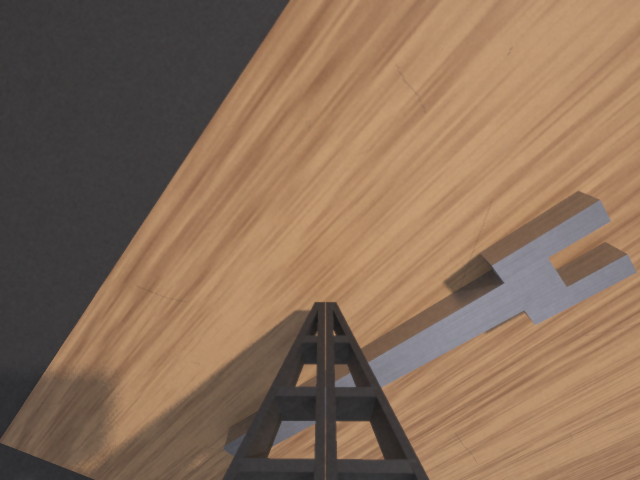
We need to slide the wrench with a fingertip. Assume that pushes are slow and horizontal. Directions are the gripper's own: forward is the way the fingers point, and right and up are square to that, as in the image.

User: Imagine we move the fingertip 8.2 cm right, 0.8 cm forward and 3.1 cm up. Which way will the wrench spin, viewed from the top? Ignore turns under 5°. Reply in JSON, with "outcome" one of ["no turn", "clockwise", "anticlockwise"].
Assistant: {"outcome": "clockwise"}

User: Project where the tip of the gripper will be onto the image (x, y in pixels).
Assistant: (605, 225)

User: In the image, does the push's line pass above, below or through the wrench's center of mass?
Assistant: Above it
